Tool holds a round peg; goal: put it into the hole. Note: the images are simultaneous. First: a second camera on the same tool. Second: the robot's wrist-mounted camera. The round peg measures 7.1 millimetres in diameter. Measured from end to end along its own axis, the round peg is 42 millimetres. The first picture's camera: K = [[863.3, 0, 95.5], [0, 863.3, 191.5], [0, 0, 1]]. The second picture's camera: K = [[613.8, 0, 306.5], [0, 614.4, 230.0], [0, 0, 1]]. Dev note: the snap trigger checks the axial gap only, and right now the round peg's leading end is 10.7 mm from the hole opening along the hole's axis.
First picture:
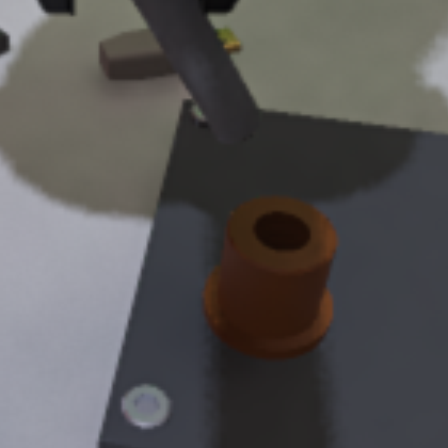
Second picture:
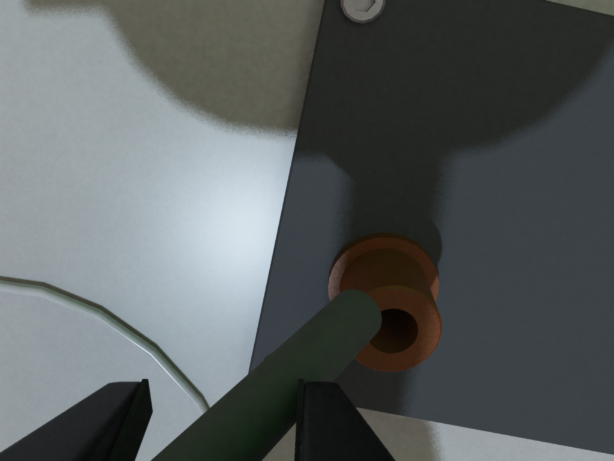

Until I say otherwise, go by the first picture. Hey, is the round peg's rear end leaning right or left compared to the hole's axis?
Left

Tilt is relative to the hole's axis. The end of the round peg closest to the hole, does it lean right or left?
It leans right.

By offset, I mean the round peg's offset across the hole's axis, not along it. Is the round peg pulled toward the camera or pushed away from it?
pushed

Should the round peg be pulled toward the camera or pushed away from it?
pulled

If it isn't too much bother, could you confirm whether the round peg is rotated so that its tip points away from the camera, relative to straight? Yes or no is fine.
Yes

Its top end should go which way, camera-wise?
Away from the camera.

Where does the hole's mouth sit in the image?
(281, 231)

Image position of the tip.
(241, 128)

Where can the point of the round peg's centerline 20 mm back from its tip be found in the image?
(178, 22)

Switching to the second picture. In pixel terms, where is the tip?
(360, 310)

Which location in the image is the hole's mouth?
(392, 331)

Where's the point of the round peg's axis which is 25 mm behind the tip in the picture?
(249, 420)

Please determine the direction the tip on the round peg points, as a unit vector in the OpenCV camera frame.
[0.51, -0.34, 0.79]

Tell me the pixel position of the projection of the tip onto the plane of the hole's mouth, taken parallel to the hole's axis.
(355, 275)

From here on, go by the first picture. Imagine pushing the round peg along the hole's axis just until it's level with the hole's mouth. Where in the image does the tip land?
(232, 185)
